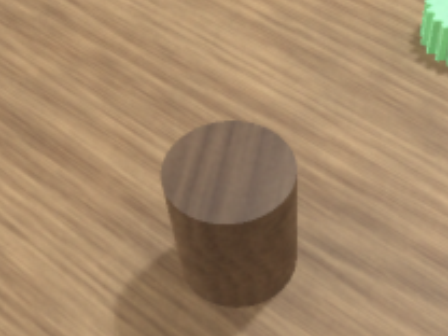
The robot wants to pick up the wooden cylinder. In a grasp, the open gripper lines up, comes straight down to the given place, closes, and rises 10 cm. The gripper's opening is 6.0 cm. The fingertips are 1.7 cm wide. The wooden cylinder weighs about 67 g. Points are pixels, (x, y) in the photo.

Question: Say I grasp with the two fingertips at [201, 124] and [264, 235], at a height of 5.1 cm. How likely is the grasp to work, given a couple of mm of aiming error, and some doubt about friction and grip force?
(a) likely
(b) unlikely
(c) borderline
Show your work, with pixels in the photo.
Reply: Way in: clear.
The fingers overlap it by 0.6 cm from their tips.
Width at the pads: 4.9 cm
Once gripped, the pads press on it head-on.
Weight: about 67 g
Center of mass: [234, 217], 0.1 cm horizontally from the middle of where it's gripped
The pads can hold that.
Answer: a
